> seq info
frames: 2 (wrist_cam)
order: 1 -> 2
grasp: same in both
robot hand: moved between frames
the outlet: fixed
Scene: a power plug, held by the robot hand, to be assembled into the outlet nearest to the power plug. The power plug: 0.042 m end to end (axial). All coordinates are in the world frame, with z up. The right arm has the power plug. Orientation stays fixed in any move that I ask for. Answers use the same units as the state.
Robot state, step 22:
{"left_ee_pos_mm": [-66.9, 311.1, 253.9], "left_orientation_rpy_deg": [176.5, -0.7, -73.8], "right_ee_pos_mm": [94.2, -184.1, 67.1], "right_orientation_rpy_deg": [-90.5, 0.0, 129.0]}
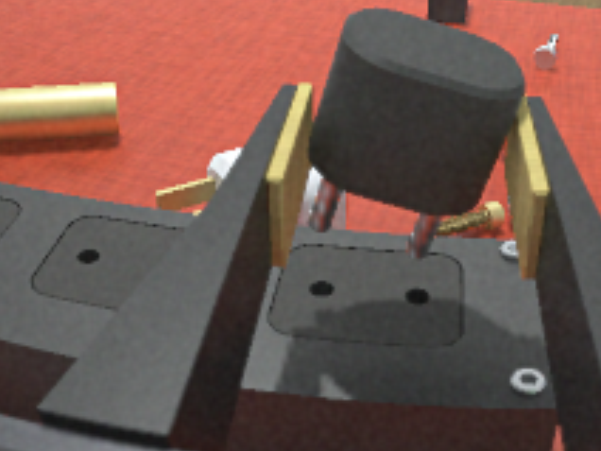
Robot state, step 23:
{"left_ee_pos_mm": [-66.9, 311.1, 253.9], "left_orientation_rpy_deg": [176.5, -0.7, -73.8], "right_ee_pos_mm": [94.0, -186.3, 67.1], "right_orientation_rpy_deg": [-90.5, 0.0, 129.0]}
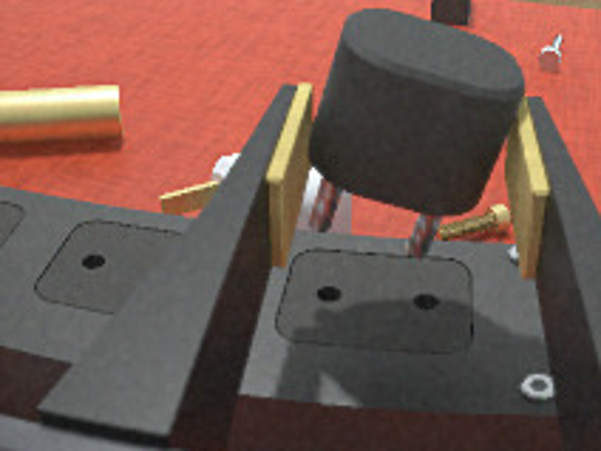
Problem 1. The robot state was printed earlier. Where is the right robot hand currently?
[94.0, -186.3, 67.1]
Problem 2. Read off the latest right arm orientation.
[-90.5, 0.0, 129.0]
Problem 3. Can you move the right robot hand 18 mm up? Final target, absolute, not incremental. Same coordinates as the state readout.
[94.0, -186.3, 85.1]
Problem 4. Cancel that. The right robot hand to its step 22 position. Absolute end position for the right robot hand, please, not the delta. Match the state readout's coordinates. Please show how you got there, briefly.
Now at [94.0, -186.3, 67.1]
Move by [0.2, 2.2, 0.0]
x: 94.0 + 0.2 = 94.2
y: -186.3 + 2.2 = -184.1
z: 67.1 + 0.0 = 67.1
Answer: [94.2, -184.1, 67.1]
